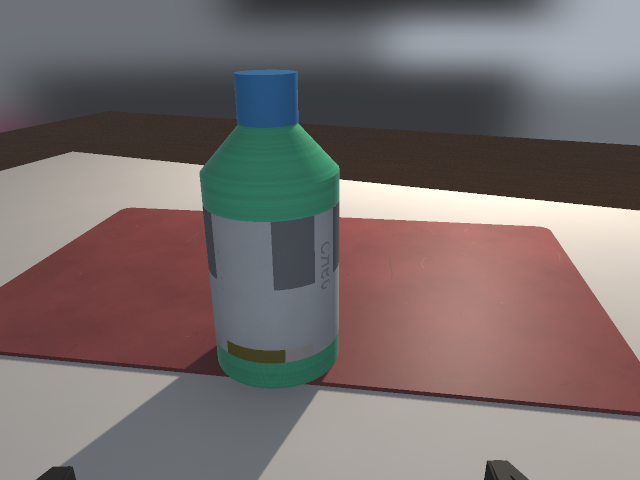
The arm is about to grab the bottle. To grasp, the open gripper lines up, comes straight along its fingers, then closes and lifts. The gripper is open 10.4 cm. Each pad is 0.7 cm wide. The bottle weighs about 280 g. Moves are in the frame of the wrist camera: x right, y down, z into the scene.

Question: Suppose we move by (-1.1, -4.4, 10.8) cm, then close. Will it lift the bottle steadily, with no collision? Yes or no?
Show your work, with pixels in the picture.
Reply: Open fingertips: (161, 273) and (386, 270)
Their height above the table: 5.9 cm
Way in: clear.
The fingers overlap it by 0.9 cm from their tips.
They meet a corner or a slope.
That's too steep for friction to hold.
Answer: No

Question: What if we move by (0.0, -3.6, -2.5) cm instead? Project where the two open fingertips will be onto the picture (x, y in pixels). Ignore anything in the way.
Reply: (19, 356) and (523, 349)

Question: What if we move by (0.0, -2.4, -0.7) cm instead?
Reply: (62, 388) and (493, 382)

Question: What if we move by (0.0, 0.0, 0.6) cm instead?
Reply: (85, 466) and (478, 461)

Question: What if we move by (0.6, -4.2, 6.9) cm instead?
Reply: (174, 287) and (443, 283)

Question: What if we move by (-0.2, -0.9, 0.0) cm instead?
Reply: (68, 442) and (478, 437)

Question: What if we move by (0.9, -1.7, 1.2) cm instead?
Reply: (127, 393) and (502, 388)
